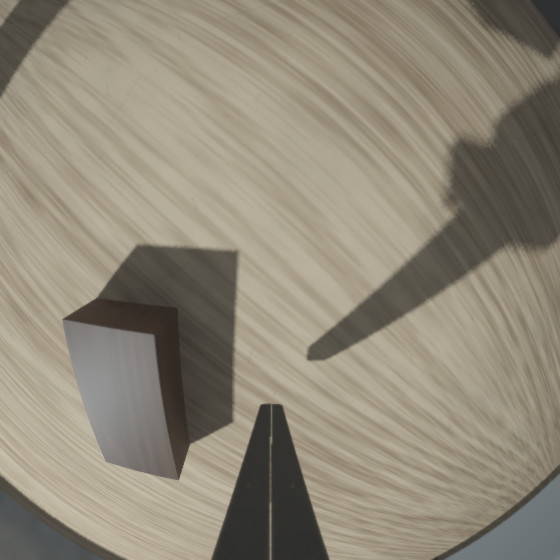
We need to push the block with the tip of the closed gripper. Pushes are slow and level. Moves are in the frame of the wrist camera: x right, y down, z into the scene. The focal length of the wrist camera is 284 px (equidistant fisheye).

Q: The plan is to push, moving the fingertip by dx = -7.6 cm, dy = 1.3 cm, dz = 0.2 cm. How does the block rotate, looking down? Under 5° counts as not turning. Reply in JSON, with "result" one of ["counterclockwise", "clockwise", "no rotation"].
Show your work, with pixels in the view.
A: The push goes from [271, 408] to [107, 415].
In the view, it goes mostly left.
The center of mass is at [133, 396]. Projected to the push's height, it's at [129, 402].
The push's line passes below the center of mass.
Pushing left, below the center of mass, turns it clockwise.
Answer: {"result": "clockwise"}
